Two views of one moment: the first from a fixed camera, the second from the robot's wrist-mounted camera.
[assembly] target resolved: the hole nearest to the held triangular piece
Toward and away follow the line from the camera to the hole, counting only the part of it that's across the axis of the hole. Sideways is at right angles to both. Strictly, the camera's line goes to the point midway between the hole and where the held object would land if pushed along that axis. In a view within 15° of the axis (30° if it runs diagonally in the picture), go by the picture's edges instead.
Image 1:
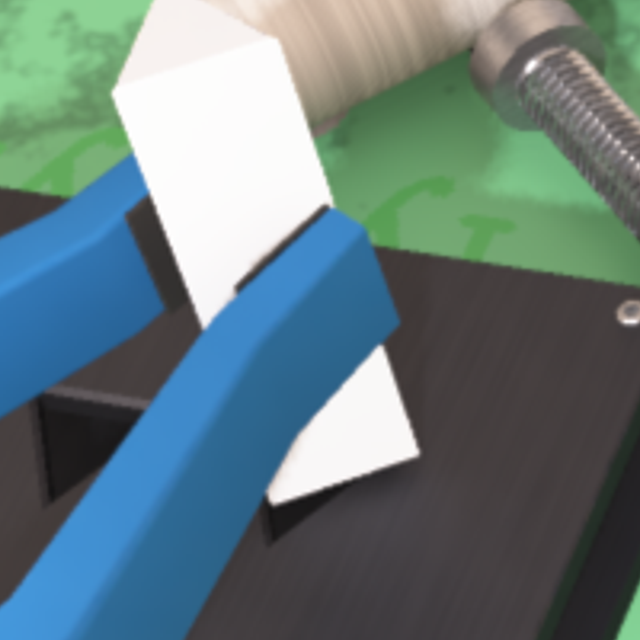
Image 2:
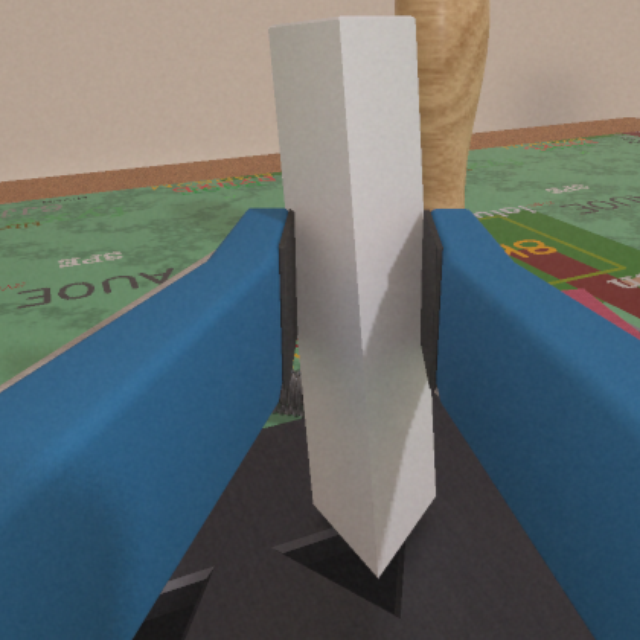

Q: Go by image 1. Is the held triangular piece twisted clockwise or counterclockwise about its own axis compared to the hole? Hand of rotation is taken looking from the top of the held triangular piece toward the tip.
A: Clockwise

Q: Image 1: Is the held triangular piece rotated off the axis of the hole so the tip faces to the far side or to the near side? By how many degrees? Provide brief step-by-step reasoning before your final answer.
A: Tip at [335, 451]
50 mm back along its center line: [236, 179]
If it were straight, that would be at [237, 195]
The difference has a component of 15.0 px to the far side
At about 5.91 px/mm, that's 15.0 / 5.91 = 2.5 mm
Its top leans asin(2.5 / 50) = 3° that way, so its tip points to the near side
So: Near side, 3°

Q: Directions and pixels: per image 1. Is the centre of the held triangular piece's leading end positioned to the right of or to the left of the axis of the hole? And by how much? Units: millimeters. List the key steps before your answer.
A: Tip at [335, 451], hole at [305, 469]
Gap along the axis ≈ 1.7 mm
Pushed straight in, it lands at [338, 459]
Its miss has a component of 34.9 px right
Scale that way ≈ 7.85 px/mm
Offset = 34.9 / 7.85 = 4.4 mm
So: Right, 4.4 mm
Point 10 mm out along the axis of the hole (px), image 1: [286, 421]
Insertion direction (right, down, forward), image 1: [0.06, 0.62, 0.78]
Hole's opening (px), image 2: [359, 552]
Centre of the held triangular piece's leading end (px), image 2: [375, 525]
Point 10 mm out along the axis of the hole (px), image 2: [357, 495]
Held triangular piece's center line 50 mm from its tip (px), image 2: [353, 205]
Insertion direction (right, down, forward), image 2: [0.02, 0.96, 0.29]
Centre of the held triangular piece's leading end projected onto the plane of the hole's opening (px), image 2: [375, 534]

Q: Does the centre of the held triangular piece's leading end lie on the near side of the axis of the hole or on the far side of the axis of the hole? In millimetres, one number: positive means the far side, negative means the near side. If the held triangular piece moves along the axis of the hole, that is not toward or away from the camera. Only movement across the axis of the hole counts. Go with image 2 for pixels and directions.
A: 3.7

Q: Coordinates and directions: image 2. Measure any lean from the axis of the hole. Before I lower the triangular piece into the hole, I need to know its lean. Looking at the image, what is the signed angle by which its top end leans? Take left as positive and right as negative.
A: 2°

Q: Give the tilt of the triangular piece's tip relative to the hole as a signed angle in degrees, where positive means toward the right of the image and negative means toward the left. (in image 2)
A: +2°
